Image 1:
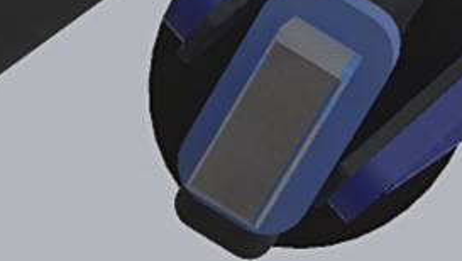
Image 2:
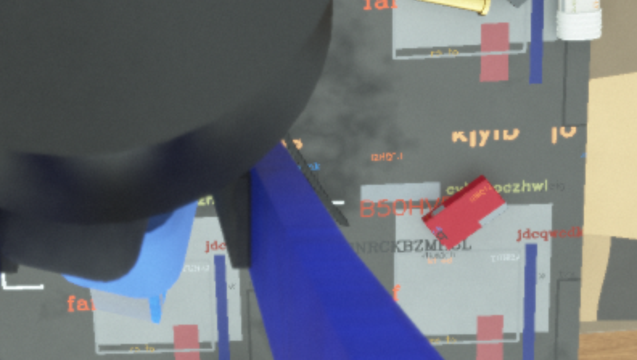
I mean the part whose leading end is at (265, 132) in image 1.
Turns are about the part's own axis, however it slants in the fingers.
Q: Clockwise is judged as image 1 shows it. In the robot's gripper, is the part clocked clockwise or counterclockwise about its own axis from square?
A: counterclockwise

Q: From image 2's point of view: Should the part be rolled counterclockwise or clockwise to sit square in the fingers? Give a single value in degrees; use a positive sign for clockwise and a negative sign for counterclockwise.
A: -16

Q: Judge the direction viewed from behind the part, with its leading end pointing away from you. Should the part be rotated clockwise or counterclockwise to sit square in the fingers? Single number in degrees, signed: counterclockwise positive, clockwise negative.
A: 16

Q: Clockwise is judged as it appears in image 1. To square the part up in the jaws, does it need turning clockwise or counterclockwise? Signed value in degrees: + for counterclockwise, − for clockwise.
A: -16
